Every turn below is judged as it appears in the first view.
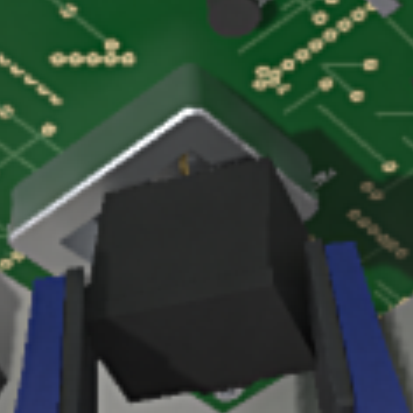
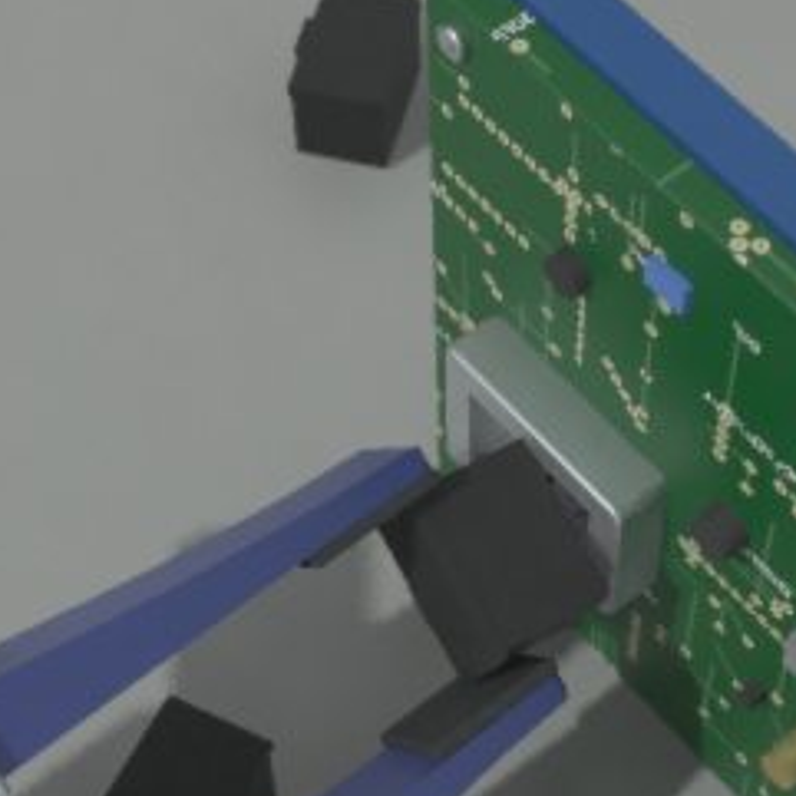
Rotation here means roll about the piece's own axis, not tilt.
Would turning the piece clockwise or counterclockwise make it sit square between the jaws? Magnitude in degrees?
clockwise, 18 deg
